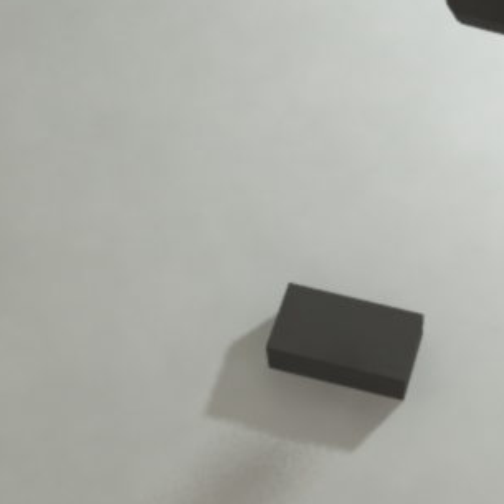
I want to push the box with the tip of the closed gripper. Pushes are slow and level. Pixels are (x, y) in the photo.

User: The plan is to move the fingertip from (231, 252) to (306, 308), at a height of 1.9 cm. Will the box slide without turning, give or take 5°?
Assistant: Yes
